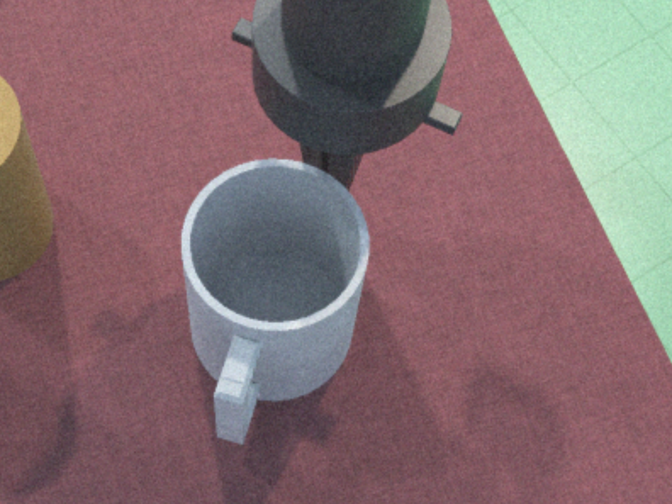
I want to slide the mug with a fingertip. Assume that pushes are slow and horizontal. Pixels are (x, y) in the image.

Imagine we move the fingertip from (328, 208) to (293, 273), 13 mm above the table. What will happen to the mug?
It slides along with almost no turn.
